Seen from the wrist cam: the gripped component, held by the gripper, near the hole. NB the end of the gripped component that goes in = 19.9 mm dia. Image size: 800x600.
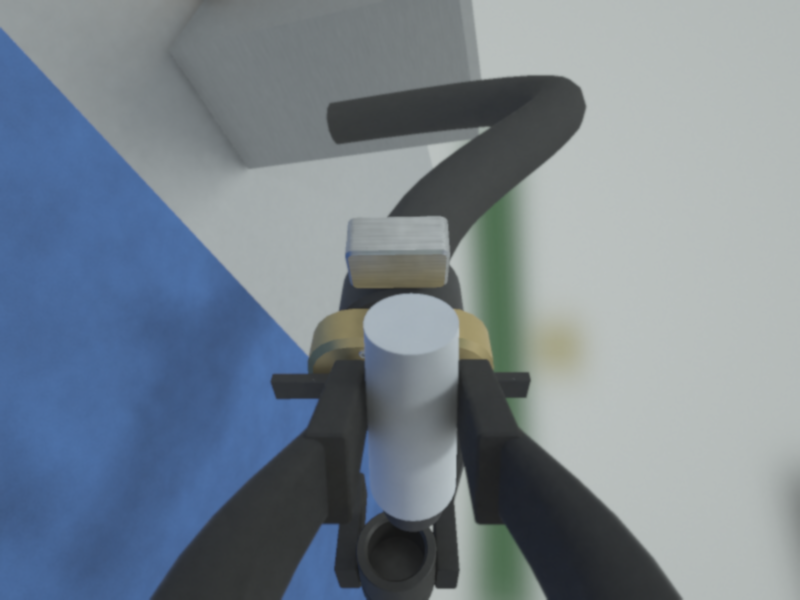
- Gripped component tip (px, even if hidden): (412, 502)
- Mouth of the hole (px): (396, 547)
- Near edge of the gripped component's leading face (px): (414, 531)
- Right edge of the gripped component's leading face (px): (442, 500)
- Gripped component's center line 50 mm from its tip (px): (411, 396)
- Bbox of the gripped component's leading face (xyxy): [383, 475, 442, 531]
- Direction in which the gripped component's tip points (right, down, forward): [0.02, 0.80, 0.60]
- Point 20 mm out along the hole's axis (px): (394, 517)
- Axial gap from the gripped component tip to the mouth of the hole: 24 mm
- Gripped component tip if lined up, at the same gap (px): (393, 510)
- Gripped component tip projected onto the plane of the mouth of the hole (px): (413, 538)
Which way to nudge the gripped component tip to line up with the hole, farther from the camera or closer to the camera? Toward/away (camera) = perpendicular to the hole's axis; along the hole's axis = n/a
Closer
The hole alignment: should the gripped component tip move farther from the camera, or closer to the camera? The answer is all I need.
Closer
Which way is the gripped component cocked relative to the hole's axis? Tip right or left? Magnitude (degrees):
0 deg
